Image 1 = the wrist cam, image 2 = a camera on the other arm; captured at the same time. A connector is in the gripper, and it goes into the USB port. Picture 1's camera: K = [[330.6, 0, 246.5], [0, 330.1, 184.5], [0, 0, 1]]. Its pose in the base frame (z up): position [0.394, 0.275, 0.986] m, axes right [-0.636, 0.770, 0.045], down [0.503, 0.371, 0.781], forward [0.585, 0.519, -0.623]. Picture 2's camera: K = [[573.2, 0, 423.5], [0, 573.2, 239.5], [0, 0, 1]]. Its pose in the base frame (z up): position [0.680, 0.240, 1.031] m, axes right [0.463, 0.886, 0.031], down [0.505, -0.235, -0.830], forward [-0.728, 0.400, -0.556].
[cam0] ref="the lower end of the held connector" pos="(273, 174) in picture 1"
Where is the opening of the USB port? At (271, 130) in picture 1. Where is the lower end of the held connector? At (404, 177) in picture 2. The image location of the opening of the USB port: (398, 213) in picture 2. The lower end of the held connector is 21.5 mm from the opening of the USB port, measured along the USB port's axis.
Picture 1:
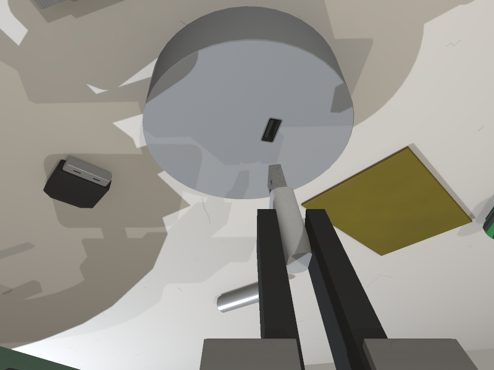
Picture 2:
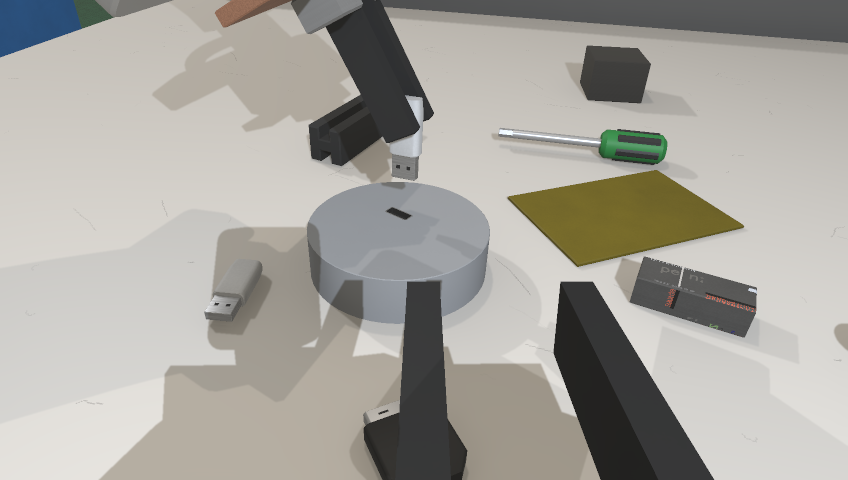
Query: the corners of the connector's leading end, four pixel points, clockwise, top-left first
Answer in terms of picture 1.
(268, 164), (280, 163), (278, 184), (267, 185)
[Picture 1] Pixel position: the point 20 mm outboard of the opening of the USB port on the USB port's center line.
(275, 166)
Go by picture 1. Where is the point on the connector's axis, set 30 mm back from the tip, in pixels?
(292, 241)
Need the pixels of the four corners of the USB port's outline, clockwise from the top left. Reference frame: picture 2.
(385, 211), (392, 207), (411, 215), (405, 219)
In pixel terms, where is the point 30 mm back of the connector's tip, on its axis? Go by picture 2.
(406, 115)
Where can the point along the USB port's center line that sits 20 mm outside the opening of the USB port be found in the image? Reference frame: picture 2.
(399, 178)
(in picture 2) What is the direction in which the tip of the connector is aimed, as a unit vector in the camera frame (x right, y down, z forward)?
[-0.04, 0.89, 0.46]
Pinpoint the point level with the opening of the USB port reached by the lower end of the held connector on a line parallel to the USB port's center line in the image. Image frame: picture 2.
(404, 215)
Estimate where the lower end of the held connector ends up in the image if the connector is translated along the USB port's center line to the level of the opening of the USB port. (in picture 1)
(268, 136)
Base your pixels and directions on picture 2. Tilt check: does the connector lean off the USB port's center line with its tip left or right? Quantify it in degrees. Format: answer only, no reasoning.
left, 1°
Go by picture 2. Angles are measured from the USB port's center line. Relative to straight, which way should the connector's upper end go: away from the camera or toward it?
Its upper end should go toward the camera.
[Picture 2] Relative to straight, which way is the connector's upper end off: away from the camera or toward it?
Its upper end is off away from the camera.
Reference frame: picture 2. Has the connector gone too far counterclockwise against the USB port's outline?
Yes
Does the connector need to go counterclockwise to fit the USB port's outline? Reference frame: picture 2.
No
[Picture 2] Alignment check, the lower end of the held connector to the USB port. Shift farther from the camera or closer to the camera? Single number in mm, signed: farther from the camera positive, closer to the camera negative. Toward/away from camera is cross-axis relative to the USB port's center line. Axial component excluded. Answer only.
2.2
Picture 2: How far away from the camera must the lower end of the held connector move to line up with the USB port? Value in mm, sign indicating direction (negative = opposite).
2.2
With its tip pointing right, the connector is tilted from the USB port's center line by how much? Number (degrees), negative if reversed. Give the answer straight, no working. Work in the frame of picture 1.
-6
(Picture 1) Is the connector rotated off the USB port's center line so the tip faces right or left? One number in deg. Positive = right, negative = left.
-6
